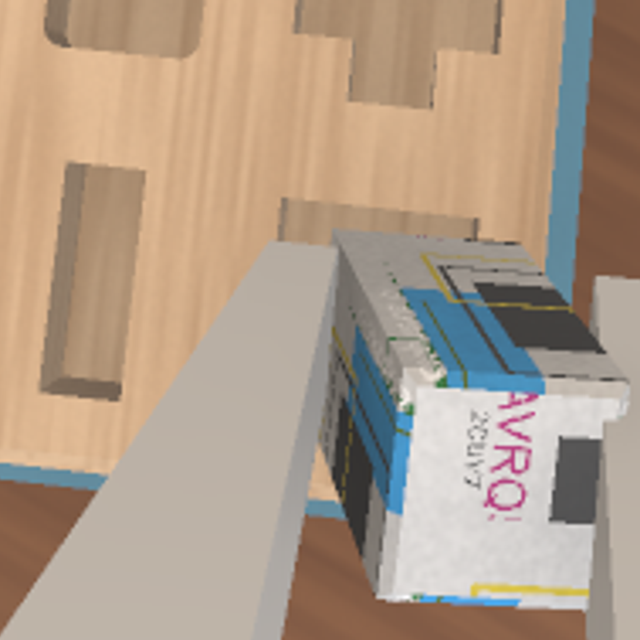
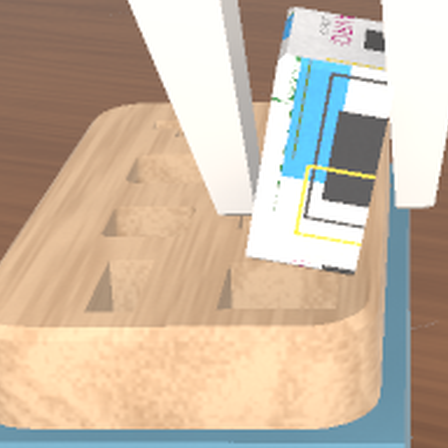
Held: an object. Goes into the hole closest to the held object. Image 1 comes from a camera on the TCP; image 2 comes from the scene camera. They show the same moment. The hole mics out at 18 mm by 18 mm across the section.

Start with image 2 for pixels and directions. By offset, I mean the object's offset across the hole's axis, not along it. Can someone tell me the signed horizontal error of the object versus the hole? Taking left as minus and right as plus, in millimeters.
+3.8 mm
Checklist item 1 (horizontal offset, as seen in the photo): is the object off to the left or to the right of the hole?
Right
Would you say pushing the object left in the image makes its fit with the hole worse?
No
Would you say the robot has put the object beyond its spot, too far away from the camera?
No
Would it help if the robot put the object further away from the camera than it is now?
Yes
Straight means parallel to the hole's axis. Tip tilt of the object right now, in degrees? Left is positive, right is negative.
+10°
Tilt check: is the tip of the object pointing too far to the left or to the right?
left
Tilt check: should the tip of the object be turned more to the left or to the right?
right
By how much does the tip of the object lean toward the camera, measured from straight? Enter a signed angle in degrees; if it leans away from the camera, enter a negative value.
-14°
